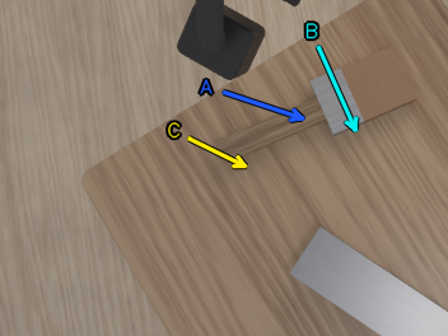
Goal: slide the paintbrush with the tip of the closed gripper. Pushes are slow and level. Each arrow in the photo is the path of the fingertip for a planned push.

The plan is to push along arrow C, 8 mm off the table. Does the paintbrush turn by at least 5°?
Yes
